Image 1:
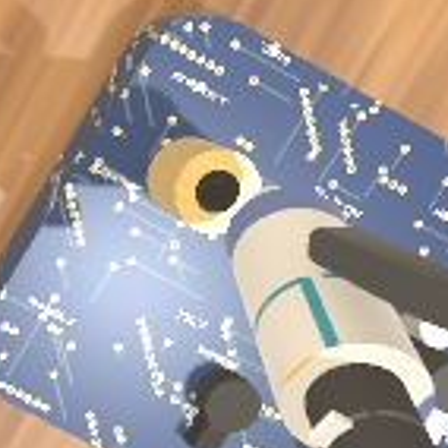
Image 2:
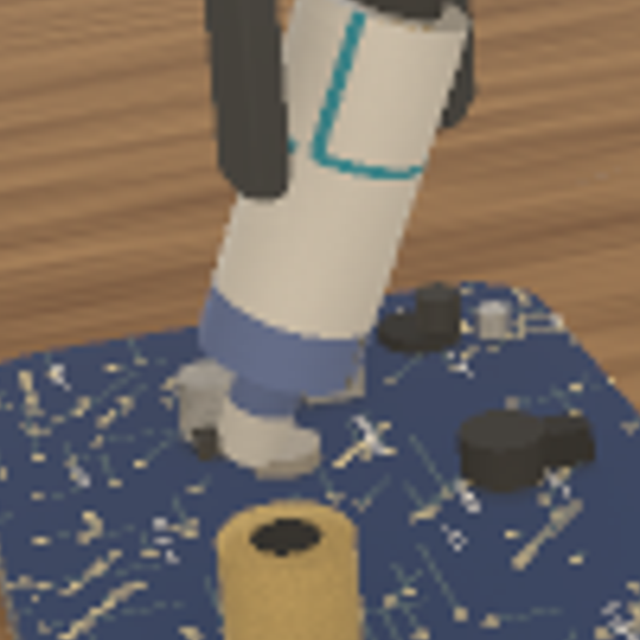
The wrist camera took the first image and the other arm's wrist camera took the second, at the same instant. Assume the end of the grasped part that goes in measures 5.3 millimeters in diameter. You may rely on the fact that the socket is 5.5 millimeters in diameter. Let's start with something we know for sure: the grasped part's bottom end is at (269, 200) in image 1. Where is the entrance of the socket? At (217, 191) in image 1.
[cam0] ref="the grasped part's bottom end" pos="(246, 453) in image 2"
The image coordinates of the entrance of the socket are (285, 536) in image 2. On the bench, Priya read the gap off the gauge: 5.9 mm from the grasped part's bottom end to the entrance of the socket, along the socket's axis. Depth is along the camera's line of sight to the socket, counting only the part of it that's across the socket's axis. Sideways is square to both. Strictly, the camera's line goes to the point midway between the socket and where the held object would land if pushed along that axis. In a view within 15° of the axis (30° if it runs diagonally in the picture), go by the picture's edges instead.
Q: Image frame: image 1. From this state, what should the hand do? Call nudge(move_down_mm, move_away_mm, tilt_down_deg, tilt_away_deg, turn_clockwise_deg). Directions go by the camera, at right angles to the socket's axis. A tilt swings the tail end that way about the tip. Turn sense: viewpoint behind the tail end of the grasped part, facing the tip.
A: nudge(1.7, -3.2, -20, 4, 0)

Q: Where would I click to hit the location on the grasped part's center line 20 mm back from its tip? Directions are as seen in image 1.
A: (309, 293)

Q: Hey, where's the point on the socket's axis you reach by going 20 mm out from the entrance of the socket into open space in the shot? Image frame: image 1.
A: (297, 231)

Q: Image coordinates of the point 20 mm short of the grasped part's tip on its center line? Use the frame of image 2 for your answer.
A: (319, 216)

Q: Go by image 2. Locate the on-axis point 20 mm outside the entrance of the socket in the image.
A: (265, 295)

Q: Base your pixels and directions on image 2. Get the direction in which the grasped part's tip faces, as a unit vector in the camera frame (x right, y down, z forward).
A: [-0.28, 0.91, 0.30]

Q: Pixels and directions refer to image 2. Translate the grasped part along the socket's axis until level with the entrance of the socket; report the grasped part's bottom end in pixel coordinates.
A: (252, 521)

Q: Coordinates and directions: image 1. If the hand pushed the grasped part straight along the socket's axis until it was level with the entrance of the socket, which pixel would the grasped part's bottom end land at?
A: (247, 190)

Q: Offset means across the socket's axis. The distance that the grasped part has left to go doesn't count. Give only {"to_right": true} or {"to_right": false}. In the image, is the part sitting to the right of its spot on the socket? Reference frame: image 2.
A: {"to_right": false}
